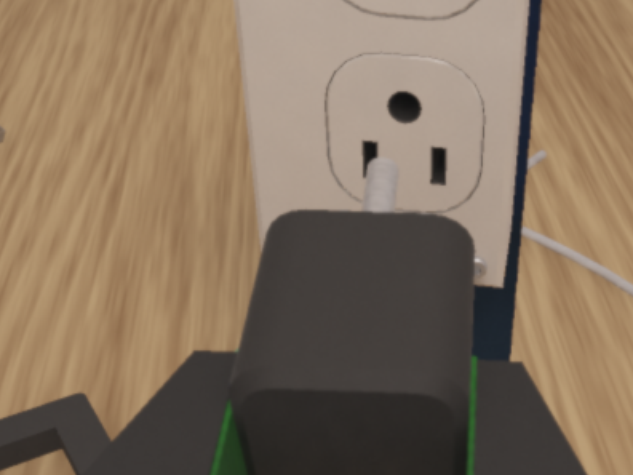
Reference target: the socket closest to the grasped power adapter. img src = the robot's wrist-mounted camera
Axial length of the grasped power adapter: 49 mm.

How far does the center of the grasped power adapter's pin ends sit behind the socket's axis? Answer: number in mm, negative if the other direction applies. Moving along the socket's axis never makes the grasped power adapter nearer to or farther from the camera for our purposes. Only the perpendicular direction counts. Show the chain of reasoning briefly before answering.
Tip at (385, 199), socket at (404, 137)
Gap along the axis ≈ 31.0 mm
Pushed straight in, it lands at (414, 111)
Its miss has a component of 28.5 px toward the viewer
Scale that way ≈ 5.05 px/mm
Offset = 28.5 / 5.05 = 5.6 mm
Answer: -5.6
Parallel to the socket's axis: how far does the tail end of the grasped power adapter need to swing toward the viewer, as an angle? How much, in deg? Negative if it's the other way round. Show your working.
If it were straight, the grasped power adapter would be seen about 32° from end-on
It's seen about 39° from end-on
Its tail end leans 39 - 32 = 7° away from the viewer, so its tip points toward the viewer
Answer: 7
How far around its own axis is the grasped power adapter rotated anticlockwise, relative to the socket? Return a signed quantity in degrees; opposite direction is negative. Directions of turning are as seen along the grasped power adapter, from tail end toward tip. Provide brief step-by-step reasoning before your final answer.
Across its tip, its midline runs from (339, 197) to (431, 200)
Matched to the socket, that would run from (339, 197) to (431, 201)
So it's rolled about 1° anticlockwise
Answer: 1
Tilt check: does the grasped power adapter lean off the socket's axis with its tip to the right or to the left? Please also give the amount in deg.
left, 7°
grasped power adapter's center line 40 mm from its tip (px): (359, 398)
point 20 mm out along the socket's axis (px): (385, 193)
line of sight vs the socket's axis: 28°
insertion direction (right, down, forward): [0.10, -0.64, 0.76]
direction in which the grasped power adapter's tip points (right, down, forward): [0.02, -0.75, 0.66]
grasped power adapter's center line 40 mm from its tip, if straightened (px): (330, 362)
